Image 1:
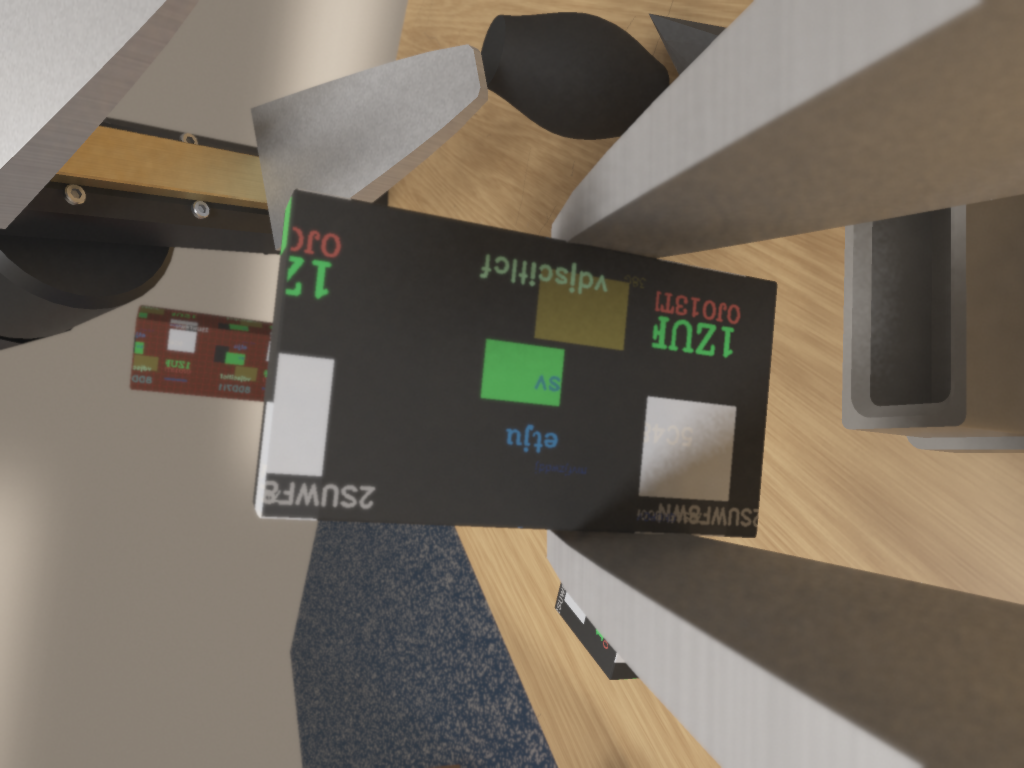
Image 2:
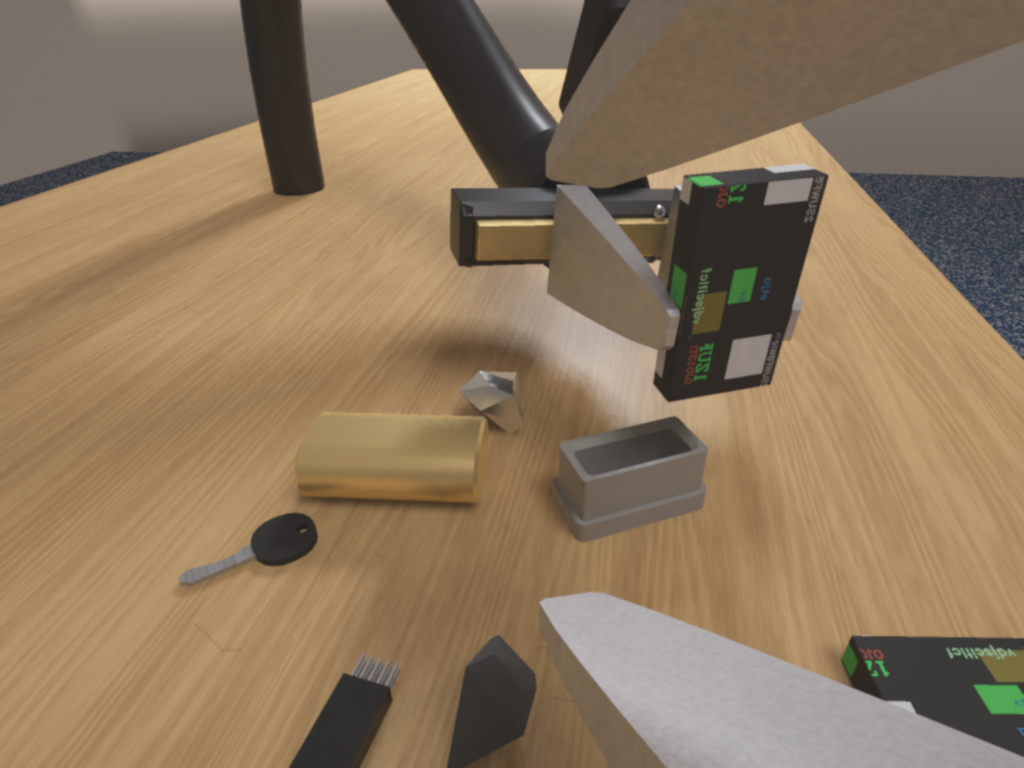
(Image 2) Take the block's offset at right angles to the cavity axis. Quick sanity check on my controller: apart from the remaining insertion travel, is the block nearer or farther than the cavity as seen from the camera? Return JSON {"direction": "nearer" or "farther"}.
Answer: {"direction": "farther"}

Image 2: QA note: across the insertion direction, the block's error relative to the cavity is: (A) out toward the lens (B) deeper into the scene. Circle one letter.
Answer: B

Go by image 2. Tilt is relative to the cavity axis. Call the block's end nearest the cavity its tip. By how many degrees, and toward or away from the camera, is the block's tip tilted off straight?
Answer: 2 degrees, away from the camera.

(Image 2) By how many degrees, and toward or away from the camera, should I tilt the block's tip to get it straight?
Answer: 2 degrees, toward the camera.

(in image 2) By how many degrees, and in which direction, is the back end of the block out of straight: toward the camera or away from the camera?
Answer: 2°, toward the camera

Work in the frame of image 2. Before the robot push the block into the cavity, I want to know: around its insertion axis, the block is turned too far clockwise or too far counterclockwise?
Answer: Too far clockwise

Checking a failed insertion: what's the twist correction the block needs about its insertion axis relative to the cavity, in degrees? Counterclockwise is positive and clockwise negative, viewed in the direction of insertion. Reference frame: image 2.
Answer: 4°

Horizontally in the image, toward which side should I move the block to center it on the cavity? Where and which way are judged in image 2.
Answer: The left.

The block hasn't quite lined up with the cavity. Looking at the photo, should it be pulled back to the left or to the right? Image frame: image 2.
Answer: It should be pulled back to the left.

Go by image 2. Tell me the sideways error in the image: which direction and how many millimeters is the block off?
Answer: Right, 22 mm
